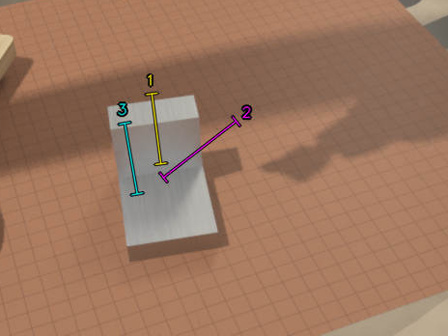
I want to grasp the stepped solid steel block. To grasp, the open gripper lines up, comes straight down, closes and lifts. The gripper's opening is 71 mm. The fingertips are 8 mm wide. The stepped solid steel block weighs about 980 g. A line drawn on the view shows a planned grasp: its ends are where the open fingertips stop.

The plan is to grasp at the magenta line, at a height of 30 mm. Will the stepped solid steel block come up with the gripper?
No.
